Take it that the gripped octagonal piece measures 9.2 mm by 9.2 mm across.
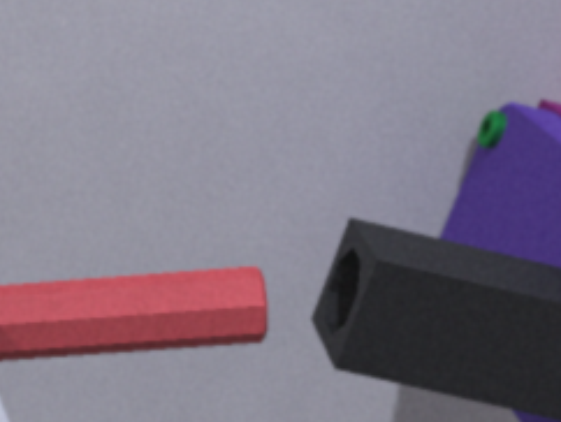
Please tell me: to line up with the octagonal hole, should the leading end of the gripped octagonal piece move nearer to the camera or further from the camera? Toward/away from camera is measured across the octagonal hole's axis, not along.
Nearer
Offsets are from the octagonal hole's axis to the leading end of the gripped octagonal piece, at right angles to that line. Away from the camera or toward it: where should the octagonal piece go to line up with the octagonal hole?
Toward it
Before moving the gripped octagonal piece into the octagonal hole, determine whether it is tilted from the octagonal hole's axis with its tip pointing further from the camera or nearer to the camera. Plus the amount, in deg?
Nearer, 7°
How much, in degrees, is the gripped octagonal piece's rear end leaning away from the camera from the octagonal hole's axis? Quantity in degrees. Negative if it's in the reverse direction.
7
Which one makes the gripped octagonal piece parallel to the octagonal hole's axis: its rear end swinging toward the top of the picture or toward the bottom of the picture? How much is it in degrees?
Up, 17°
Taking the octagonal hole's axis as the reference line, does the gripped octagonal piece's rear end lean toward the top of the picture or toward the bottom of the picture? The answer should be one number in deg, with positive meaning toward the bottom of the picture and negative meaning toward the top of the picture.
17
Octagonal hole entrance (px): (342, 291)
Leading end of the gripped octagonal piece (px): (262, 304)
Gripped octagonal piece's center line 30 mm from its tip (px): (31, 321)
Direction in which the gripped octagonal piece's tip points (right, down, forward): [0.99, -0.07, -0.08]
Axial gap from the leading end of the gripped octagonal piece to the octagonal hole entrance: 9 mm
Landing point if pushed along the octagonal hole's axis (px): (328, 319)
